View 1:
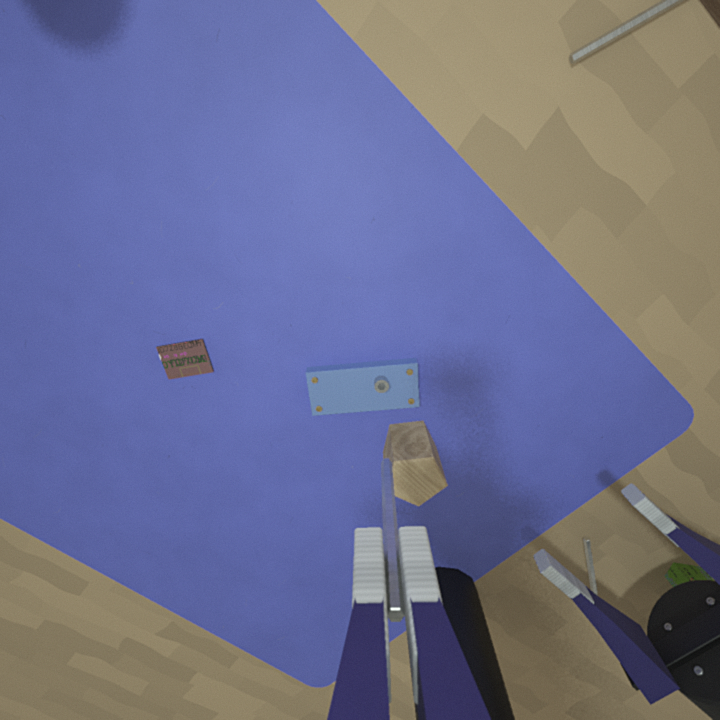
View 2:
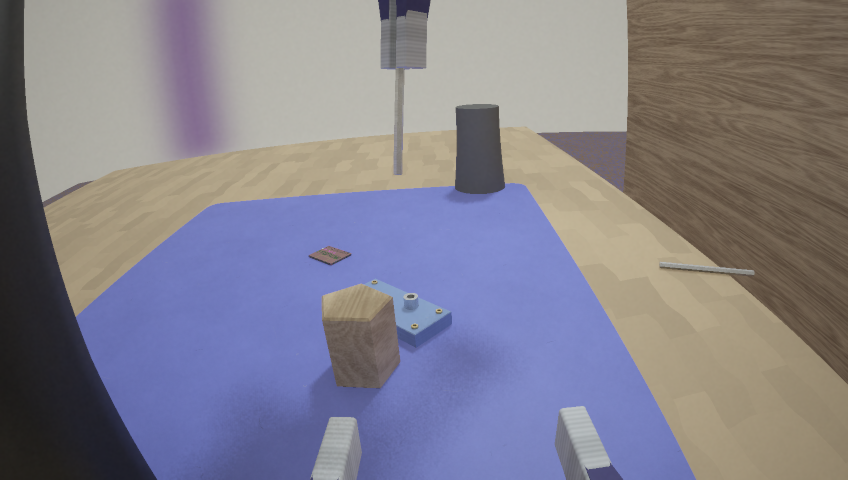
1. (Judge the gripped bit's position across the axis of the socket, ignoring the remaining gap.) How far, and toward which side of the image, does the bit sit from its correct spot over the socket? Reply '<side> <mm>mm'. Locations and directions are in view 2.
left 1.1mm
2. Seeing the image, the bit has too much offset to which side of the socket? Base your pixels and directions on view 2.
The left
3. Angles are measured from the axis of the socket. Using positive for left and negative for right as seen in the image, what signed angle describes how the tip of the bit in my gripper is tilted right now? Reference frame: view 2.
6°
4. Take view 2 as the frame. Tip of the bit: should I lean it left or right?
Right.
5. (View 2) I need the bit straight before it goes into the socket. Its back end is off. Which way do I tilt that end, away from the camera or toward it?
Toward the camera.
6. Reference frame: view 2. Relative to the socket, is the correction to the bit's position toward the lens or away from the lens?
Toward the lens
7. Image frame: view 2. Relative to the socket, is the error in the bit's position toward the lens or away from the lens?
Away from the lens
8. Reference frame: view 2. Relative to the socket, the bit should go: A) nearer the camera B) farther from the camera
A
